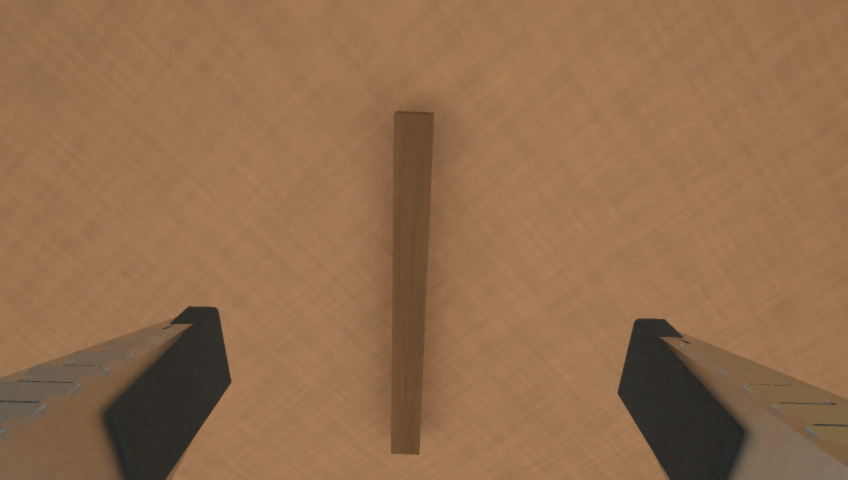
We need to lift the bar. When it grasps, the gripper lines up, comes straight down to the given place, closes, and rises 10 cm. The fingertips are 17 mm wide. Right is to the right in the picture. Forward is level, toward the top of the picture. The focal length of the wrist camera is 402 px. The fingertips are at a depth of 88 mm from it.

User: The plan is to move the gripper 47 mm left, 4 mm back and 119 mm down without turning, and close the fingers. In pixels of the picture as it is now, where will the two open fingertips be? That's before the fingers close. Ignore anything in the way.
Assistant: (247, 210) and (420, 214)

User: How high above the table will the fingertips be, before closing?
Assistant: 10 mm

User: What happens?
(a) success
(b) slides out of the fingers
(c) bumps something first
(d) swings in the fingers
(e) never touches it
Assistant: c
